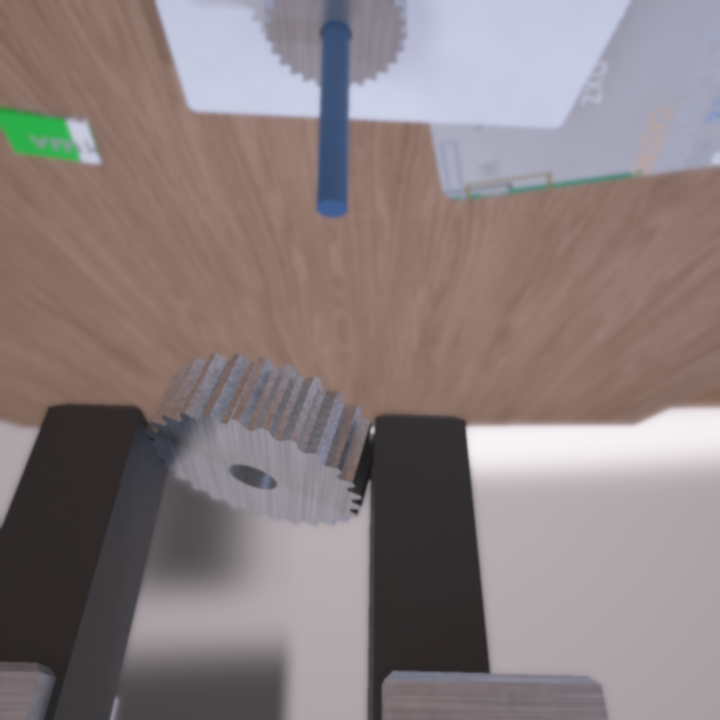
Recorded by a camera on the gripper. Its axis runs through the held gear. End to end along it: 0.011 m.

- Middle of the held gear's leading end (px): (275, 420)
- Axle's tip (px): (332, 209)
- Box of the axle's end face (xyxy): [316, 199, 347, 217]
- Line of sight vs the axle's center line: 57°
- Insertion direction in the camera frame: [0.00, -0.95, 0.31]
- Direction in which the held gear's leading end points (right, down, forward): [0.25, -0.78, 0.57]
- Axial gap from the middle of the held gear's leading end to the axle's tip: 51.9 mm
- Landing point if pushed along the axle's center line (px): (288, 162)
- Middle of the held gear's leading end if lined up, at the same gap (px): (327, 438)
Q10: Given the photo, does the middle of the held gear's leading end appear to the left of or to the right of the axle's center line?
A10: Left
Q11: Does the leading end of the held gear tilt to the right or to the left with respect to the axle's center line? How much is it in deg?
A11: 17° right
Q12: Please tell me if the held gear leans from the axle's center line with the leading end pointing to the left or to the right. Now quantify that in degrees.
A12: 17° right
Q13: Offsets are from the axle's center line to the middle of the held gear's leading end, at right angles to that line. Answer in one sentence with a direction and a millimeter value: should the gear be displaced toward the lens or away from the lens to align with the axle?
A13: It should be displaced 15.3 mm away from the lens.
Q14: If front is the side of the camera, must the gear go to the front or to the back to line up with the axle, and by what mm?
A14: To the back, 15.3 mm.
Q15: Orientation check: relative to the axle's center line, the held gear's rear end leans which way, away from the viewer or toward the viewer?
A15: Toward
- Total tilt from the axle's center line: 23°
